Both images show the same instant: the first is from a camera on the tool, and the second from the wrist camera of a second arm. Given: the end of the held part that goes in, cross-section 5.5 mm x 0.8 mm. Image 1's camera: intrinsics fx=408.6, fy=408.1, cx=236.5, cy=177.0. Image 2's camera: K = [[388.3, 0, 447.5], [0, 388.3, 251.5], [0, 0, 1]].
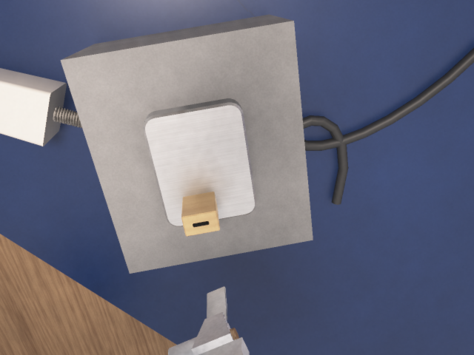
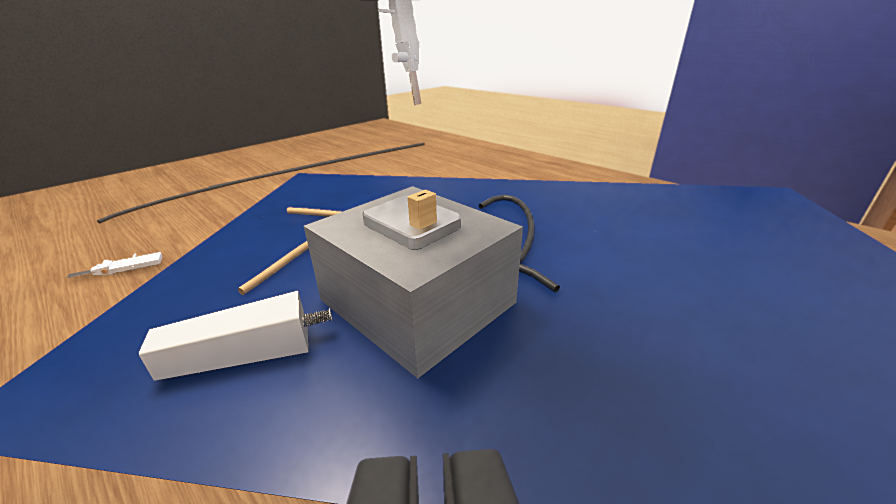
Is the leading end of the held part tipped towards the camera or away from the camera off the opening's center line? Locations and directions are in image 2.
Towards

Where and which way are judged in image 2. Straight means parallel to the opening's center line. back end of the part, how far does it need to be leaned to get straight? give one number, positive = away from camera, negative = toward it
-8°

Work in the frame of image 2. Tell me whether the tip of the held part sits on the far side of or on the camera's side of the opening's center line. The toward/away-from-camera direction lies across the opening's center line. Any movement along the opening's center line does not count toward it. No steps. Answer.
Far side

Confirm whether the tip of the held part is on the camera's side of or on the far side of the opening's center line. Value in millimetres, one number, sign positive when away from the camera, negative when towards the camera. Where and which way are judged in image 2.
6.1

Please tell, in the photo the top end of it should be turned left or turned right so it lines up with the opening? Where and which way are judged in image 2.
right

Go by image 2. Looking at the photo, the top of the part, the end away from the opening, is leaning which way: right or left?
left

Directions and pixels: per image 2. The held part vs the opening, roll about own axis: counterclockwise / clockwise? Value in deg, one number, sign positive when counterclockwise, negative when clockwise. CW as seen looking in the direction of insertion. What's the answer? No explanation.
13

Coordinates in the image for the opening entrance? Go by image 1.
(200, 224)

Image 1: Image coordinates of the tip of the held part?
(216, 291)

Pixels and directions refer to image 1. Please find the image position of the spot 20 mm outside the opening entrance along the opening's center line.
(201, 253)

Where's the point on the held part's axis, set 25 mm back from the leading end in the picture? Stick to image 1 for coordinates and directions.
(217, 347)

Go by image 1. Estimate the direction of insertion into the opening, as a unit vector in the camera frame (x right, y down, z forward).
[-0.10, -0.40, 0.91]

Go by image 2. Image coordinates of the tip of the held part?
(417, 104)

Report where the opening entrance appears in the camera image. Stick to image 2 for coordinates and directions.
(421, 194)

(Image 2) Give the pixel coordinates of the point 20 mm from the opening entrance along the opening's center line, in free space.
(419, 158)

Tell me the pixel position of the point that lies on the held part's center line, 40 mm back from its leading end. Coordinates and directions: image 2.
(402, 12)

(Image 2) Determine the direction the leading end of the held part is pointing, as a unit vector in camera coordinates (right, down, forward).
[0.15, 0.91, 0.40]

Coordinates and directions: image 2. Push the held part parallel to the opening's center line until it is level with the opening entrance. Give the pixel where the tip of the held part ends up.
(422, 190)

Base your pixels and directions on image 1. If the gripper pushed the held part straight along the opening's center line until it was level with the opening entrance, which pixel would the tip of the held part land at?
(210, 212)
